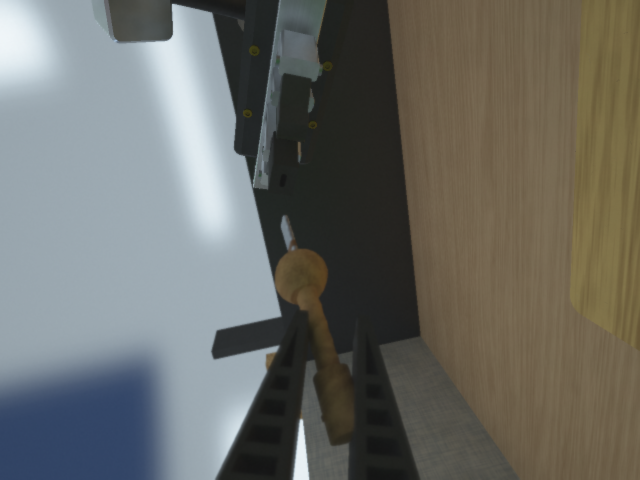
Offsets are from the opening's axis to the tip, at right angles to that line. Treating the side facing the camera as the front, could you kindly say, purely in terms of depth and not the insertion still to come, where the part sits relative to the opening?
In front of it

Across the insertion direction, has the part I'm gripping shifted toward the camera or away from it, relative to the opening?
It has shifted toward the camera.

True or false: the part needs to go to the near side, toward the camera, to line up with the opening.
False

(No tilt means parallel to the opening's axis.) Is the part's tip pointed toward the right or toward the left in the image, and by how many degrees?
Toward the left, 12.1°

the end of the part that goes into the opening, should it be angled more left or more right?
right

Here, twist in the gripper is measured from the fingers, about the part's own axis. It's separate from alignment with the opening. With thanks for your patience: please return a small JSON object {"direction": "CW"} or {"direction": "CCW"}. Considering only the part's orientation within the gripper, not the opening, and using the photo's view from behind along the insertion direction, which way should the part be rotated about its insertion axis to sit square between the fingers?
{"direction": "CCW"}

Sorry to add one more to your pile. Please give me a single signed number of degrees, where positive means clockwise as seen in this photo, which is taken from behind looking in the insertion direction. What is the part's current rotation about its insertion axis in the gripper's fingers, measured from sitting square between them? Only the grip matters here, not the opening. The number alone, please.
12.6

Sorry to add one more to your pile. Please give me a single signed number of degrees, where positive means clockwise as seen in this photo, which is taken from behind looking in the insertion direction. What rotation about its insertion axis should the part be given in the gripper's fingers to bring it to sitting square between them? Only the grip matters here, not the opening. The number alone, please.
-12.6
